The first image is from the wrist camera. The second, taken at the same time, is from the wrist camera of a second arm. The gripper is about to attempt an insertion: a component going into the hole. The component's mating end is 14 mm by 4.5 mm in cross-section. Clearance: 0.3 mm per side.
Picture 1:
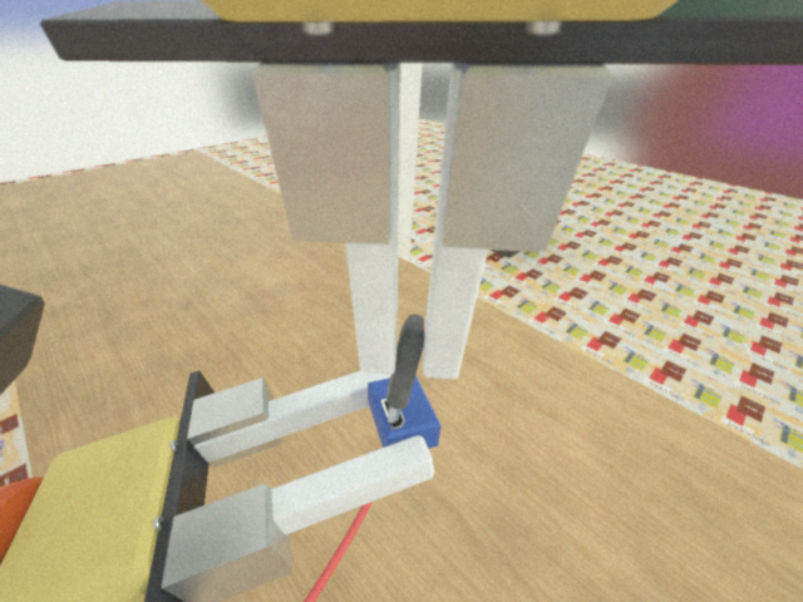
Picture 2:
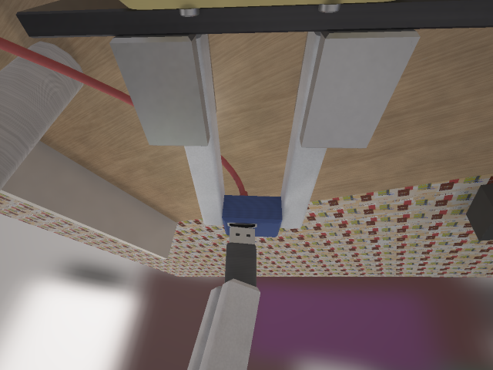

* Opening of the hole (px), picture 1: (393, 412)
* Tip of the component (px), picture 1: (393, 410)
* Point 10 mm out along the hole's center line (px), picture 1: (394, 397)
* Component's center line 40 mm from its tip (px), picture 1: (412, 336)
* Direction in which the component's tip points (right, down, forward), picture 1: [-0.16, 0.85, 0.50]
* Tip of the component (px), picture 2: (241, 228)
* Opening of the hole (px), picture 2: (242, 225)
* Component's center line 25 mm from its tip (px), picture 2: (240, 275)
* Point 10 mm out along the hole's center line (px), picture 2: (241, 242)
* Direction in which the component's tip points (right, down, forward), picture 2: [0.03, -0.92, 0.39]
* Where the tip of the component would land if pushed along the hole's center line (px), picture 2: (242, 225)
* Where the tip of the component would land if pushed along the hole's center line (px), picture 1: (393, 412)
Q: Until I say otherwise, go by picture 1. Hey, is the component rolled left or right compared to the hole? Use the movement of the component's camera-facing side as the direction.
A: Left
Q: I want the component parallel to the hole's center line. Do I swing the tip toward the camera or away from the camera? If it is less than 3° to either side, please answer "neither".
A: Away
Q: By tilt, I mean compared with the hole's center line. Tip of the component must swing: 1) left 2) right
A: 2
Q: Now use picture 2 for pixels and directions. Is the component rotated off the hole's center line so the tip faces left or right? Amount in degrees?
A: Left, 2°
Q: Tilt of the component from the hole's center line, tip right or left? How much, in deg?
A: Left, 2°
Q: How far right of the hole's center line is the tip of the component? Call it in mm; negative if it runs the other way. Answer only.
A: -0.1
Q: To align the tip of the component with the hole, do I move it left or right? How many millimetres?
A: Right, 0.1 mm
